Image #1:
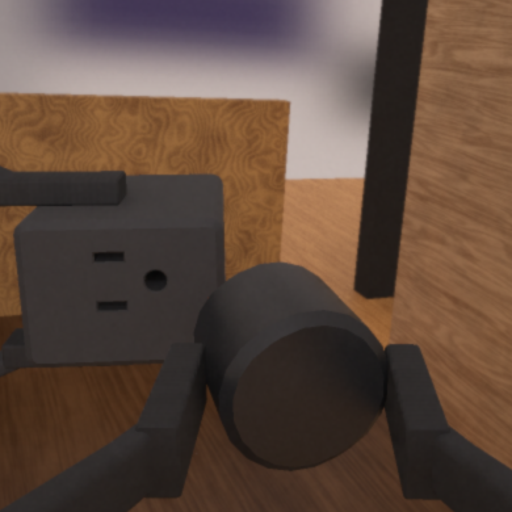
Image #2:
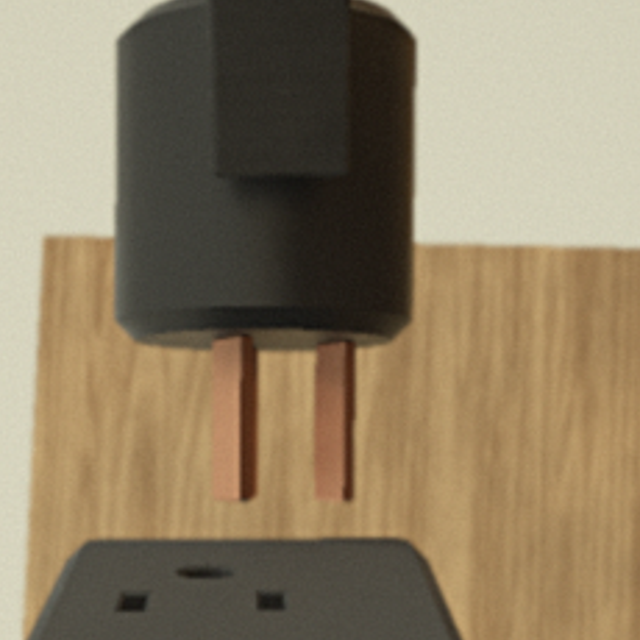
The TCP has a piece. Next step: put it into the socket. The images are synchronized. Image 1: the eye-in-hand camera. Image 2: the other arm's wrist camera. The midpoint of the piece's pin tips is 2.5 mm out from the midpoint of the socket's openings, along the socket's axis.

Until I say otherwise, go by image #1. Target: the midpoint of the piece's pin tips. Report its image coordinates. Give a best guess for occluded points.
(249, 302)

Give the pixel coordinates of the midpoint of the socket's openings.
(131, 281)

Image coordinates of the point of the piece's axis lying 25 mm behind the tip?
(274, 341)

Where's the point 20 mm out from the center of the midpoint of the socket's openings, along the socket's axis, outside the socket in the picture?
(121, 310)

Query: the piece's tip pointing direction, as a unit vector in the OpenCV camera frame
[-0.28, -0.29, 0.92]

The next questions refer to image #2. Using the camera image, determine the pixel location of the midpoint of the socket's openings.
(205, 586)

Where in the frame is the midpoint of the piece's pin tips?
(261, 500)

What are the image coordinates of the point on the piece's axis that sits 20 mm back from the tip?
(262, 320)

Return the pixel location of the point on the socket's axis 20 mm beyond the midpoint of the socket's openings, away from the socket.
(202, 375)

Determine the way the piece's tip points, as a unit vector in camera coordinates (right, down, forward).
[-0.01, 1.00, 0.05]

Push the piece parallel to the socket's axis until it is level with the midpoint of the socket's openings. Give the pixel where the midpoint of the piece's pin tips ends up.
(261, 522)

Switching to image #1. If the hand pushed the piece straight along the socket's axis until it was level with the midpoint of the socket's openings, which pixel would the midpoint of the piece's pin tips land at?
(249, 299)

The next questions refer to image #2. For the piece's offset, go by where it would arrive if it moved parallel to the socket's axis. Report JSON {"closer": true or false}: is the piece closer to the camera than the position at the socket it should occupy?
{"closer": false}

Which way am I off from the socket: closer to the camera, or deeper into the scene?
Deeper into the scene.

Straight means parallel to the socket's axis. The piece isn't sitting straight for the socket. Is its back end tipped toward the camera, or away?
Away

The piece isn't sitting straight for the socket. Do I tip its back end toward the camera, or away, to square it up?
Toward

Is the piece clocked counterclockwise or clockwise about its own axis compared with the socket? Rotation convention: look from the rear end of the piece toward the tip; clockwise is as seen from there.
counterclockwise

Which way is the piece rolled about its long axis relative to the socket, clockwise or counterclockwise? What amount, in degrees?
28° counterclockwise
